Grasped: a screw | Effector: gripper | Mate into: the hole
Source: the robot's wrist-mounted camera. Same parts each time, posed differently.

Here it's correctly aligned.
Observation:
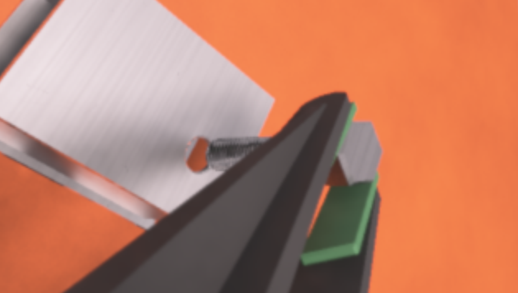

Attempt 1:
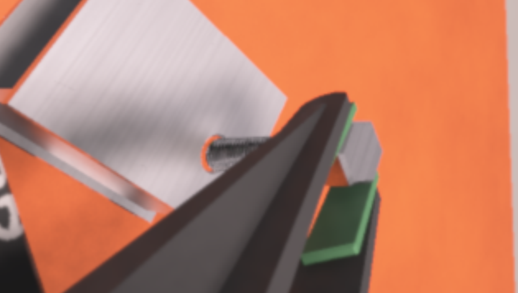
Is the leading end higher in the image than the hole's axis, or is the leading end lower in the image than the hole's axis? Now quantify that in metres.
0.0000 m
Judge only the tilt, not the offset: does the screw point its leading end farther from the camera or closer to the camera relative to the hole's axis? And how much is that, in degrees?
Farther, 5 degrees
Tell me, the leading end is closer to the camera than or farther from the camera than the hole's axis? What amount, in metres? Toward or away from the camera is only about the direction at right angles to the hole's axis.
Farther, 0.0001 m

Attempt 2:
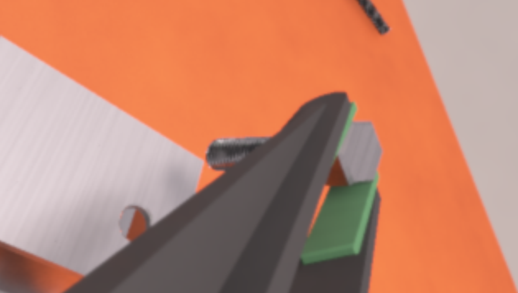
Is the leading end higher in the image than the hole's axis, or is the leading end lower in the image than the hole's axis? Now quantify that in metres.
Higher, 0.0068 m
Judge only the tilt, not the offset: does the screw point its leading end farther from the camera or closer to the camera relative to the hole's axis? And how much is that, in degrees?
Farther, 11 degrees
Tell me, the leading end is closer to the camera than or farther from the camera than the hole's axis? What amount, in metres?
Farther, 0.0095 m

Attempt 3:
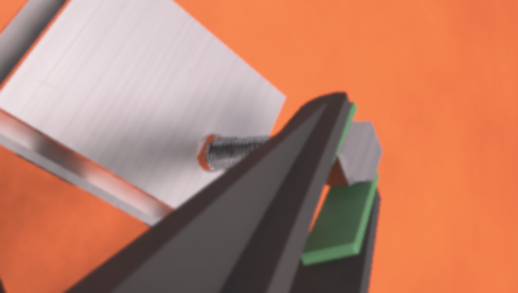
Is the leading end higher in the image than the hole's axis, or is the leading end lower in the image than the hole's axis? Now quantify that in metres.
Lower, 0.0002 m
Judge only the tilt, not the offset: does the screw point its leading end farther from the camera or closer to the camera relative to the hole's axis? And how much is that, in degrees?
0 degrees
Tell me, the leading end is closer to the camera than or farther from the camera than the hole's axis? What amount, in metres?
Closer, 0.0001 m

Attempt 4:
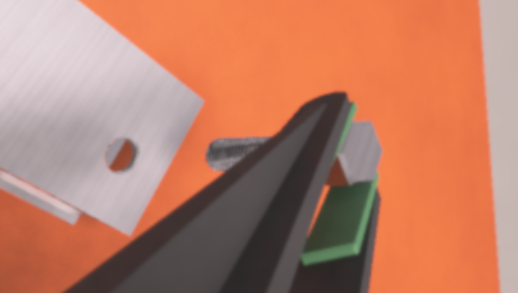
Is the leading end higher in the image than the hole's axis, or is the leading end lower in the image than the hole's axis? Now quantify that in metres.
Higher, 0.0017 m
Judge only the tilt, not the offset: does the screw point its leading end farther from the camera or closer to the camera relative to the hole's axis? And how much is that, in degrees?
Farther, 2 degrees
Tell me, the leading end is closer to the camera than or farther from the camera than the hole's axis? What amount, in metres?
Farther, 0.0086 m
